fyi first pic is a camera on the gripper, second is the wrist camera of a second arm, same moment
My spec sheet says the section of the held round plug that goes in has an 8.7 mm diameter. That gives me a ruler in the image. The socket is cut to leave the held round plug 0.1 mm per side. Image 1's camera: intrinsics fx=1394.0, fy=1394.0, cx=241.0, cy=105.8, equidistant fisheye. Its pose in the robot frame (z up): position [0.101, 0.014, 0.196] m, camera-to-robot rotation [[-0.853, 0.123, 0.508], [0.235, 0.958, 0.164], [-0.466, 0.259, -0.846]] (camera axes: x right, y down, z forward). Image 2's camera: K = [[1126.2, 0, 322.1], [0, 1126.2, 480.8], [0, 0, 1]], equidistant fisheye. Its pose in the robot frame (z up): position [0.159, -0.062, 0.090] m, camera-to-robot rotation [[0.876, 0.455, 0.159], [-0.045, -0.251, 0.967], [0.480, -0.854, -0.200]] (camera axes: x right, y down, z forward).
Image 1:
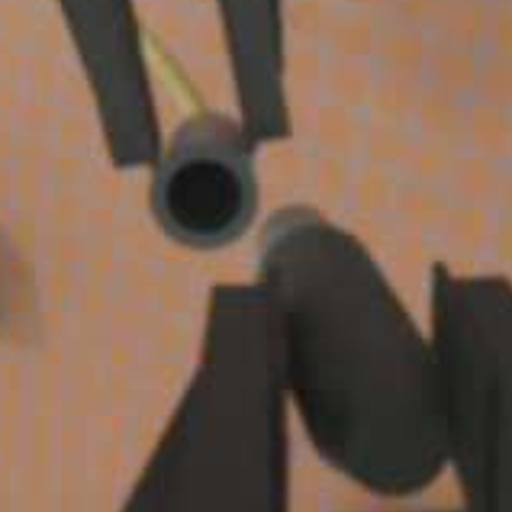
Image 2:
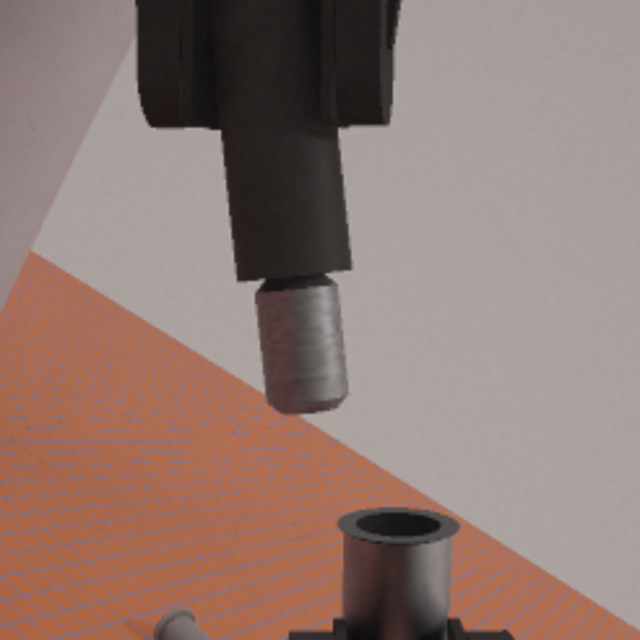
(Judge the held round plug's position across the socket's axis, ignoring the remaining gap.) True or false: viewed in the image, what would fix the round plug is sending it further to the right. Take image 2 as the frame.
True
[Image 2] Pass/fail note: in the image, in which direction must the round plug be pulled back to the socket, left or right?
Right
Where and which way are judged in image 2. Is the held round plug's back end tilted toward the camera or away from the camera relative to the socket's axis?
away
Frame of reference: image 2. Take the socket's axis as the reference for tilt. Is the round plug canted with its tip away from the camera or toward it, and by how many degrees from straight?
Tip toward the camera, 4°
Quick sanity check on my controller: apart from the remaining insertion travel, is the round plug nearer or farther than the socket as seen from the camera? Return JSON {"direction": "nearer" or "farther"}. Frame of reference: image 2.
{"direction": "farther"}
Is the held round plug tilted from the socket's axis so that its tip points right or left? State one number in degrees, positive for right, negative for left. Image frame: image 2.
+7
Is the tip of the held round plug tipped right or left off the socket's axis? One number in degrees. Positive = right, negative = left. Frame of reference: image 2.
+7
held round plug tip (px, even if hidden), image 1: (293, 239)
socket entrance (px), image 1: (203, 196)
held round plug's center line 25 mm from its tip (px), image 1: (336, 324)
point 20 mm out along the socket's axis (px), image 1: (196, 243)
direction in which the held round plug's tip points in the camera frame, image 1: [-0.12, -0.21, 0.97]
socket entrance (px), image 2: (398, 524)
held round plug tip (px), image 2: (309, 410)
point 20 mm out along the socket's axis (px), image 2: (403, 331)
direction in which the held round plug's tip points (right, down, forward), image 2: [0.10, 0.98, 0.18]
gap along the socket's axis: 11.2 mm
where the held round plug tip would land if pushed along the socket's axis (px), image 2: (308, 513)
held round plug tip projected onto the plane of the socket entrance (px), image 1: (291, 213)
